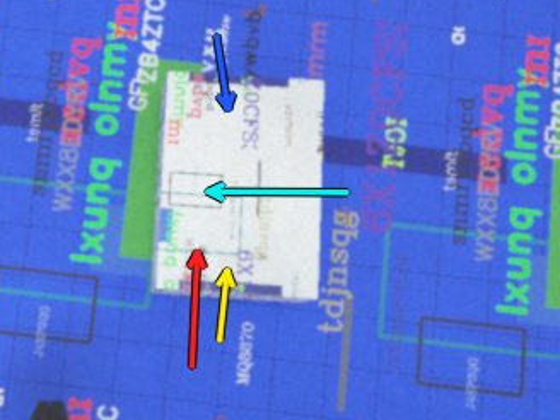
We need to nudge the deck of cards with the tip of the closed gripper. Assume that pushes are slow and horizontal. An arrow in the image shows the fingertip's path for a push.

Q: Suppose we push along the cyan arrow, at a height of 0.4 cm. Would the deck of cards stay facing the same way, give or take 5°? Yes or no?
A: Yes
